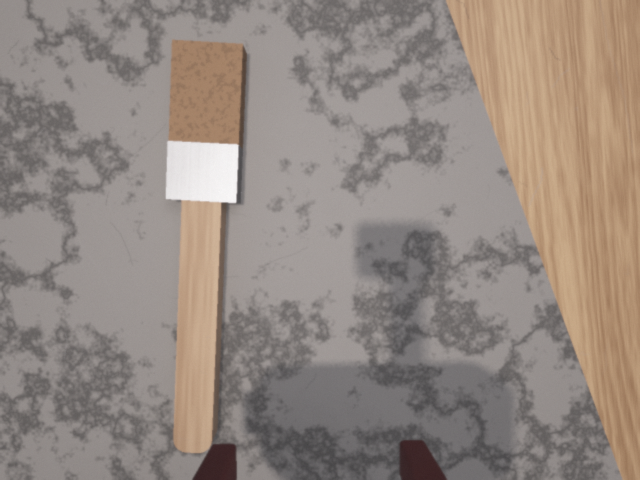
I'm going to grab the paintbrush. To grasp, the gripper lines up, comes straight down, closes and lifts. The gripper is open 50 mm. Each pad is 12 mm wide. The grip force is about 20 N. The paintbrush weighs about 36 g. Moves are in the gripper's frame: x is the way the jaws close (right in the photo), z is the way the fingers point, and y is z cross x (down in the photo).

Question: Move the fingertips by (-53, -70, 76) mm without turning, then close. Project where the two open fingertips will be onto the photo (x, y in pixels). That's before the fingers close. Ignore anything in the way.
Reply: (149, 228) and (255, 227)

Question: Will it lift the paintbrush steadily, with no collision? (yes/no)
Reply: yes

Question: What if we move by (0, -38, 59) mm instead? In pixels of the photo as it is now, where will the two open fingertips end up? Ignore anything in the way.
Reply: (259, 301) and (372, 299)

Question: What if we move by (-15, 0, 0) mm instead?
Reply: (186, 463) and (350, 460)
